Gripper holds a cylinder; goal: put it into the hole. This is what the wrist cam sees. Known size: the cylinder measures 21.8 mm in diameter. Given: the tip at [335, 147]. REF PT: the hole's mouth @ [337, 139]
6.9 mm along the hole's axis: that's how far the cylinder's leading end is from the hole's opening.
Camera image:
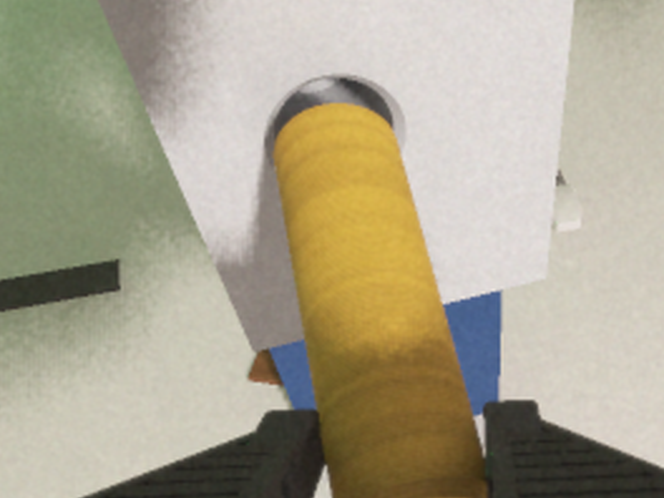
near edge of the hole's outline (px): [319, 87]
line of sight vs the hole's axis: 38 degrees
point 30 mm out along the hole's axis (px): [377, 253]
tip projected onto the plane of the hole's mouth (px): [327, 123]
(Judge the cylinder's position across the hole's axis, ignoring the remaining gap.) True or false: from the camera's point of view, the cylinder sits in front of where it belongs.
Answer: True
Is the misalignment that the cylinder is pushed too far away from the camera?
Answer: No
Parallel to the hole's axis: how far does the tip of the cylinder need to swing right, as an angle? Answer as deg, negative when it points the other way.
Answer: -5
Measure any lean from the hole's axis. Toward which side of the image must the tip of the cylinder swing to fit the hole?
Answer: Left
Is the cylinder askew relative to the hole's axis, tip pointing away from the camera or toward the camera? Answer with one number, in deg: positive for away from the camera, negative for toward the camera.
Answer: -3
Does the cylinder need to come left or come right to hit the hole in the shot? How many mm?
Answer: Right, 0.8 mm
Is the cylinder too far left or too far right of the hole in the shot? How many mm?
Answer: Left, 0.8 mm
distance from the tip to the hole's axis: 4.1 mm
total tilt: 5 degrees
